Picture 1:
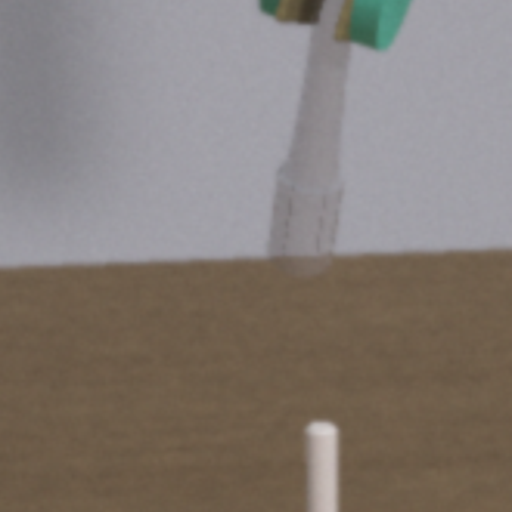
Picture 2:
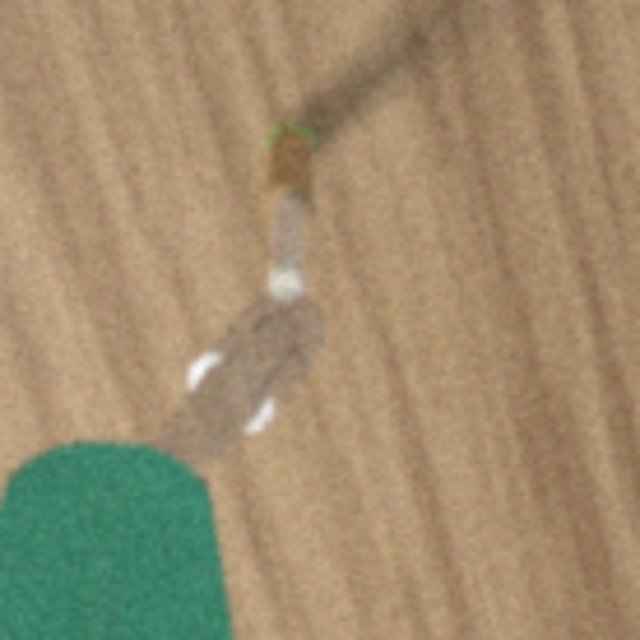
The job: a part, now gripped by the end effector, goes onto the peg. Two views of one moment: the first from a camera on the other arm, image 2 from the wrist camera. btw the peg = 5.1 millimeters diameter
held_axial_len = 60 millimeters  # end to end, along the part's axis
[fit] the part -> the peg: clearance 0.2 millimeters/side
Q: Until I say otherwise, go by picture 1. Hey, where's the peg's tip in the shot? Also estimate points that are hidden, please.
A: (321, 426)

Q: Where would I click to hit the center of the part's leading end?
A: (299, 257)

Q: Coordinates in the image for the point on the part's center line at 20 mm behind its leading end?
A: (314, 156)

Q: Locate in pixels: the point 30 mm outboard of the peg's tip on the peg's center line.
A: (319, 251)

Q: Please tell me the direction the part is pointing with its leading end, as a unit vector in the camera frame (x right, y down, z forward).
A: [-0.13, 0.82, 0.55]

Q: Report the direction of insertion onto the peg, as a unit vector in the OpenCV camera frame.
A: [0.01, 0.98, 0.18]

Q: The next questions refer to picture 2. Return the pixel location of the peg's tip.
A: (286, 285)

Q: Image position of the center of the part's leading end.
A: (286, 325)

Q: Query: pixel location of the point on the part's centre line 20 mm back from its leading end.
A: (219, 407)

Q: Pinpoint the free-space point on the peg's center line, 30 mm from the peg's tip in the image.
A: (284, 354)

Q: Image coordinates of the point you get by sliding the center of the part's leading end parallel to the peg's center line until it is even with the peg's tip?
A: (288, 262)

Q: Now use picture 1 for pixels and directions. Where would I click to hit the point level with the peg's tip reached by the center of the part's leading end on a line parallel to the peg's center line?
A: (301, 424)

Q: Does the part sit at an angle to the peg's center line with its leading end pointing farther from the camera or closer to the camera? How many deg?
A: 23.7° farther

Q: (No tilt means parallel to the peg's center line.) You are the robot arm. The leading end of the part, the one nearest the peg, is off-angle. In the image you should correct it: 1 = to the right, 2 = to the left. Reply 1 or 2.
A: 1

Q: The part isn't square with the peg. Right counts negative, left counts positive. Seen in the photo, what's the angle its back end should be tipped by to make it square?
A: 7.2°
